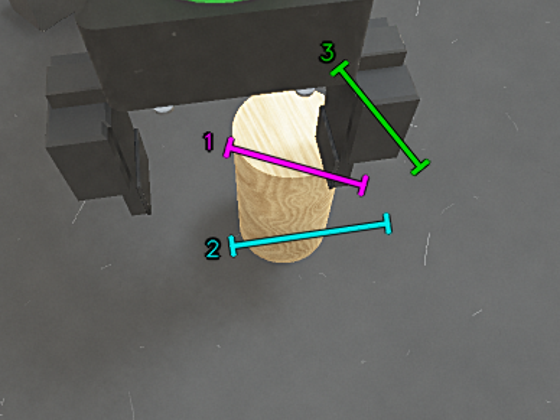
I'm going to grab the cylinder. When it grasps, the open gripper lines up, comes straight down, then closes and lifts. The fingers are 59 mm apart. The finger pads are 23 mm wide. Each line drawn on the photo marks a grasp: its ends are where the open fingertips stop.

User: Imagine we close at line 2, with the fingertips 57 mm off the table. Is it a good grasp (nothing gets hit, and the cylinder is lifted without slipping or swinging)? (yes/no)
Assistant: no
